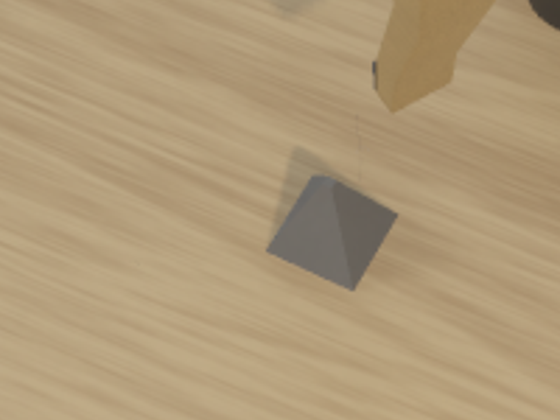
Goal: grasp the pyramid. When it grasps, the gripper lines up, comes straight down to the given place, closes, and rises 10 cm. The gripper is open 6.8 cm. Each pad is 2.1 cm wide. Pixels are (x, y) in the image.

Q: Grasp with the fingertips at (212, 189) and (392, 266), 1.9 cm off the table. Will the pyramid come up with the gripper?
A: Yes.
